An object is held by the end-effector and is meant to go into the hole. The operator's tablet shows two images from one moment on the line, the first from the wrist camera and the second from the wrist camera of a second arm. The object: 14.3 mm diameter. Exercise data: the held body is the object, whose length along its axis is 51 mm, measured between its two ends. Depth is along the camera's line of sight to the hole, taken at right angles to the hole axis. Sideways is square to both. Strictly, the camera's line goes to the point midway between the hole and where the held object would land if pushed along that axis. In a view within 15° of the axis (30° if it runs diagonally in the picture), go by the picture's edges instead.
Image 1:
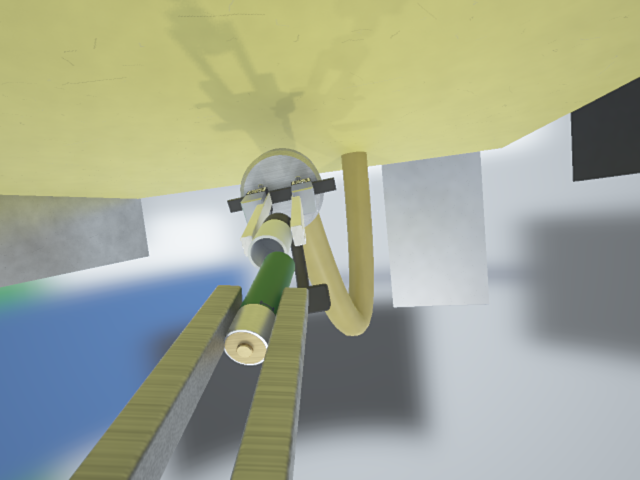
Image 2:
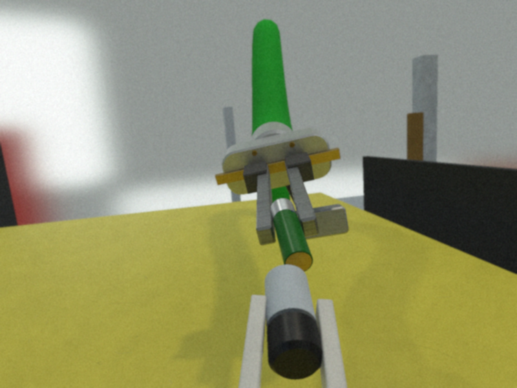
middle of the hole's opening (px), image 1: (267, 254)
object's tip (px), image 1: (279, 265)
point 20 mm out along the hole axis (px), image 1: (259, 272)
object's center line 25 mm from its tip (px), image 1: (265, 298)
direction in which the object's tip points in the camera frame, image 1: [0.09, -0.43, 0.90]
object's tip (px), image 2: (298, 262)
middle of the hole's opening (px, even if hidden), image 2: (285, 281)
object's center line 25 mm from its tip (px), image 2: (289, 232)
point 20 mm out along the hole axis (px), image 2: (282, 255)
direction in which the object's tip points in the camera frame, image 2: [0.10, 0.49, -0.87]
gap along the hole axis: 11.4 mm
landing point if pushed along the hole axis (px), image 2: (301, 278)
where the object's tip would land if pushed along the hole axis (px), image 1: (282, 255)
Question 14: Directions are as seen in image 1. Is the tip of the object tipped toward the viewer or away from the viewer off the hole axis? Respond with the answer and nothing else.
toward
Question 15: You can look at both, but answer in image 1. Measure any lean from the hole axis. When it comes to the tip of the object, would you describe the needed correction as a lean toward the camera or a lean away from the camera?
Away
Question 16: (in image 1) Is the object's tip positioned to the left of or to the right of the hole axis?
right
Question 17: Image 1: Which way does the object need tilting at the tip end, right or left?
Left
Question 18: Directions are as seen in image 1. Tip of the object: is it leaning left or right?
Right.
